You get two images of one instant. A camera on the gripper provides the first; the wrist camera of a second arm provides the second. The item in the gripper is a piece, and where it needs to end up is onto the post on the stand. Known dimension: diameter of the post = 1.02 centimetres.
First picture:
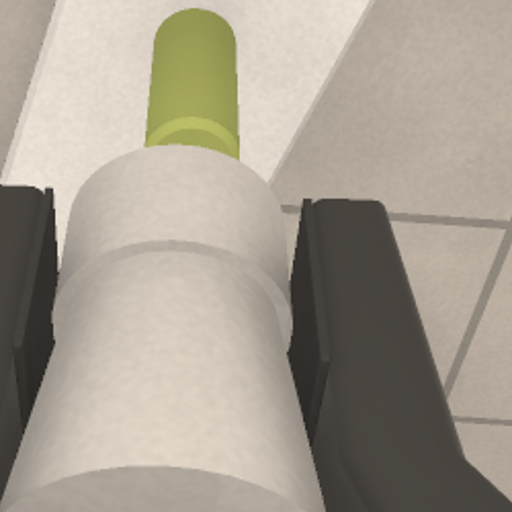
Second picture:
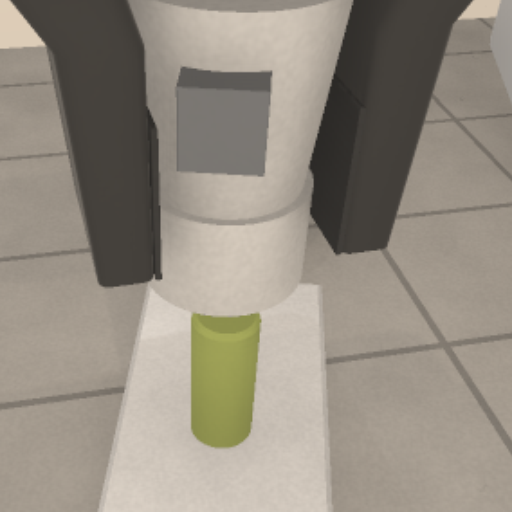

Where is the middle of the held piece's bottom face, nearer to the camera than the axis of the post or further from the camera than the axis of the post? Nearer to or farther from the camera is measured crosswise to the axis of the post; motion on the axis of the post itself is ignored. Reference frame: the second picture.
Nearer

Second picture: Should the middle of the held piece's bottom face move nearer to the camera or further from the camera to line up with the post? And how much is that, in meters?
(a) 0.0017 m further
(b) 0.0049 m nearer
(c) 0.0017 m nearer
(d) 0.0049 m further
a

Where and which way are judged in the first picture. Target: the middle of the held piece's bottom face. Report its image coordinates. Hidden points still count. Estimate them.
(176, 232)

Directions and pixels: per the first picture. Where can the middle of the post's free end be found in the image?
(191, 162)

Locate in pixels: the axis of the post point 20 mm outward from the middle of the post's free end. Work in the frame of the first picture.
(187, 293)

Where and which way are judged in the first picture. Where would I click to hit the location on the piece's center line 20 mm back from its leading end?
(169, 385)

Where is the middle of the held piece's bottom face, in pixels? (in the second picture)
(222, 266)

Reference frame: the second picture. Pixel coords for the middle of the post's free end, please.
(226, 314)

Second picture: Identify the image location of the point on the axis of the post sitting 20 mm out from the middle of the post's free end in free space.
(232, 194)

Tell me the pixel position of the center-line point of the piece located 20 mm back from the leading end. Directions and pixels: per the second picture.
(228, 128)

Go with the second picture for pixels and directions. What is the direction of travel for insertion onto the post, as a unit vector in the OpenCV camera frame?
[-0.02, 0.72, 0.69]

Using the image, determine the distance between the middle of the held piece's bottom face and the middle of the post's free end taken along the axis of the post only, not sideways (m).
0.0098

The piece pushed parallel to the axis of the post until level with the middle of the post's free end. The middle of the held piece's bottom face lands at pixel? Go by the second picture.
(220, 321)

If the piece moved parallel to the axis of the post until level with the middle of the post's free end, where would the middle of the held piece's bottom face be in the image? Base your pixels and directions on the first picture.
(178, 172)
